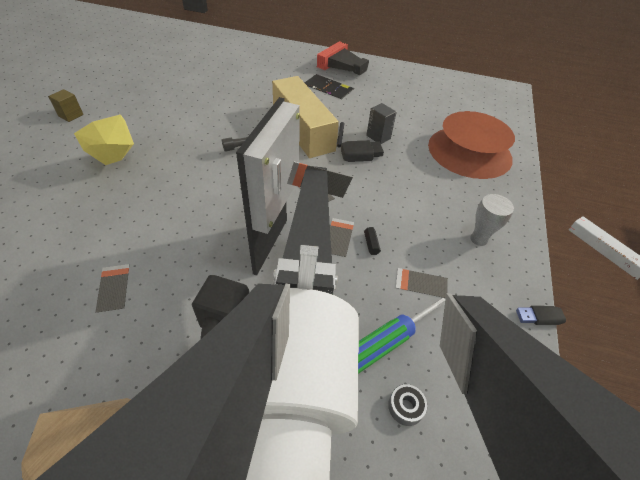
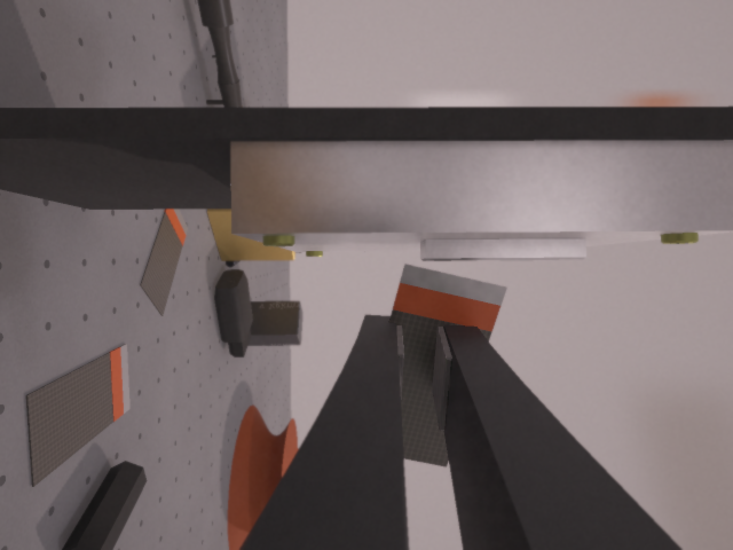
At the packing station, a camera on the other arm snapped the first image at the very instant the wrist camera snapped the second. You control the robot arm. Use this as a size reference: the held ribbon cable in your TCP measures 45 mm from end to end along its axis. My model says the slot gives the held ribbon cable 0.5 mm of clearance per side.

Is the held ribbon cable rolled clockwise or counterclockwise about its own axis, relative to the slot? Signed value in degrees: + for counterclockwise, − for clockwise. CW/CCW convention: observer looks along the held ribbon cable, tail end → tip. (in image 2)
-1.8
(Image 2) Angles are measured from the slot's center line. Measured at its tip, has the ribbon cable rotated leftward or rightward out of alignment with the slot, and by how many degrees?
Rightward, 17.3°
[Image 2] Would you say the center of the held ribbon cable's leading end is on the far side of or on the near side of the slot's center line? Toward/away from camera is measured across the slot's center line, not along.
Far side
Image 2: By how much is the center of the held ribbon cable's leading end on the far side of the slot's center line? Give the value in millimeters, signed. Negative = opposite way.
11.2
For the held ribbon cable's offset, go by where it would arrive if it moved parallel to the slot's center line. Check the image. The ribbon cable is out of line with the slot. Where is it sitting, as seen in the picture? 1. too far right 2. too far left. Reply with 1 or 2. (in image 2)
2
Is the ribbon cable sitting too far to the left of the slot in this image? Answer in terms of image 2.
Yes
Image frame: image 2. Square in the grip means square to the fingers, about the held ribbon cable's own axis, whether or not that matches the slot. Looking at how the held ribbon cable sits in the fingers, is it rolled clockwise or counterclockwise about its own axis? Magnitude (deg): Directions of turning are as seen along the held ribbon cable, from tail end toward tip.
Clockwise, 4.2 deg
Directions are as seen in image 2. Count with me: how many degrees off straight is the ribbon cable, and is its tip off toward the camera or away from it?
11.8 degrees, toward the camera.
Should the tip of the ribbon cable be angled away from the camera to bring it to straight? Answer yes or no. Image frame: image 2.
yes
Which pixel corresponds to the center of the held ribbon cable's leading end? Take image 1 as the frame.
x=290, y=172
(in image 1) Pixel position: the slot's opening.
x=279, y=177
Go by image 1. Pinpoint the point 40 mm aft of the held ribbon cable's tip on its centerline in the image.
x=342, y=186
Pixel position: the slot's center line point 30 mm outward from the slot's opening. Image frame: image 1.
x=320, y=188
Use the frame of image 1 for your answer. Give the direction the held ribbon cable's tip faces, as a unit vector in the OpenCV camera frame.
[-0.96, -0.22, -0.19]
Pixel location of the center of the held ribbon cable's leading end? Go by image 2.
x=456, y=275
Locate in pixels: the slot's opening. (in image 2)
x=500, y=260
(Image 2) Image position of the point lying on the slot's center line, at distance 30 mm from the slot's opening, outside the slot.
x=502, y=431
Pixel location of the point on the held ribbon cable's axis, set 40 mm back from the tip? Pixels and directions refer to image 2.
x=405, y=440
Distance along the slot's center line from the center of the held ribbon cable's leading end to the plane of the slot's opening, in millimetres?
2.8 mm
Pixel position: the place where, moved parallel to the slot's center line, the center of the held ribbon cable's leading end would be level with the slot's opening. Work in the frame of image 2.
x=456, y=261
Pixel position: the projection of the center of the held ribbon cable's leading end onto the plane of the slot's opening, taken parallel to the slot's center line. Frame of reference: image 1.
x=286, y=171
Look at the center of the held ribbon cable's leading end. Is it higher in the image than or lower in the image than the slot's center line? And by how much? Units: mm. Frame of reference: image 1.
Higher, 5.1 mm
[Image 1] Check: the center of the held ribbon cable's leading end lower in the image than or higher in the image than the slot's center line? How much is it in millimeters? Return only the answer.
Higher, 5.1 mm
